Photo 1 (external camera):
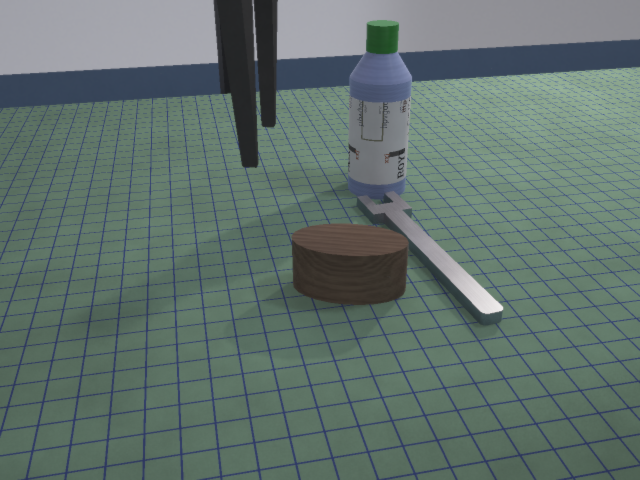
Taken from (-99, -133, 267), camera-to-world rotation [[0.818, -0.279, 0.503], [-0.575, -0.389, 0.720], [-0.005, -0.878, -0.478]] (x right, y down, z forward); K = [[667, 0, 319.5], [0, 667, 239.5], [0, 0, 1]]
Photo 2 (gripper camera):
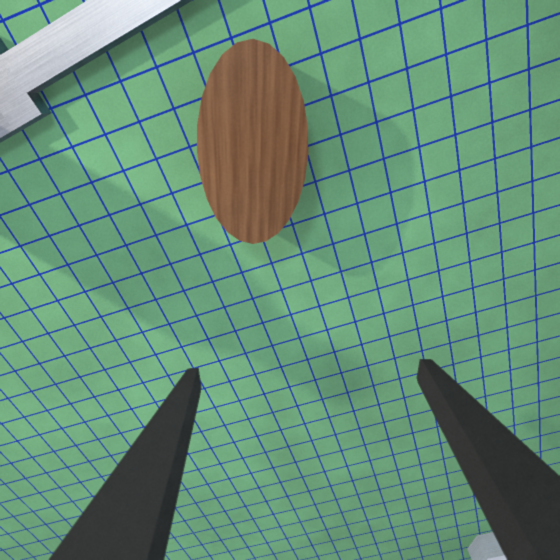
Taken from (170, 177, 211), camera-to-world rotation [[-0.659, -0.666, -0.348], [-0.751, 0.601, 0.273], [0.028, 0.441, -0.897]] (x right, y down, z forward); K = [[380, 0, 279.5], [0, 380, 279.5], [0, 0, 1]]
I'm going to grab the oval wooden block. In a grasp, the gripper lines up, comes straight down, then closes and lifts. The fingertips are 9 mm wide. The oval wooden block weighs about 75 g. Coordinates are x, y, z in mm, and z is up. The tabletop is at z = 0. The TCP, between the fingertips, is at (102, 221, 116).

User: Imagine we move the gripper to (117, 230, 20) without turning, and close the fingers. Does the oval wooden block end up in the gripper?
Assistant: No

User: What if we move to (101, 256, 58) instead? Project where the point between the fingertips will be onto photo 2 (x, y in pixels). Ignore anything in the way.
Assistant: (243, 333)

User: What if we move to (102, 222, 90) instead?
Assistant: (300, 329)

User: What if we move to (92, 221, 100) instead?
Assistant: (321, 360)

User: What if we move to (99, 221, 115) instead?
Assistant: (315, 375)

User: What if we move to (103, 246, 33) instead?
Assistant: (257, 293)

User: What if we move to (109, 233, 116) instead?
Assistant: (265, 379)

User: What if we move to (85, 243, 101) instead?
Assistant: (289, 403)
